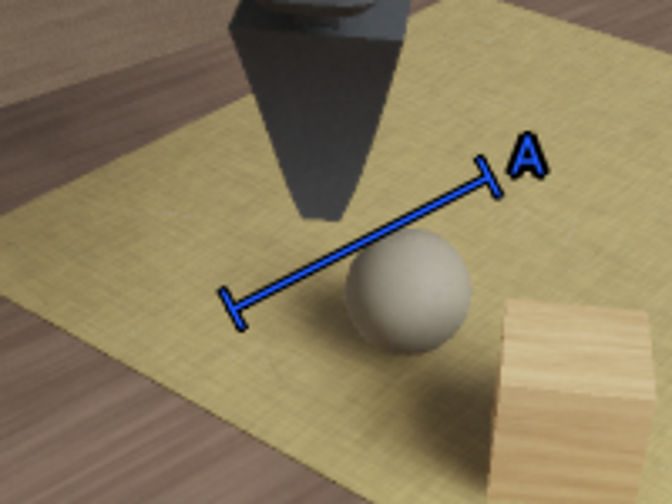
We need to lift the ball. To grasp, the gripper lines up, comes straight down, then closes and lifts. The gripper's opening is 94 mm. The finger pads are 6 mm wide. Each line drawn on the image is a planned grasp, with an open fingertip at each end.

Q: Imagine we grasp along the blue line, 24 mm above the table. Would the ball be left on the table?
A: Yes.
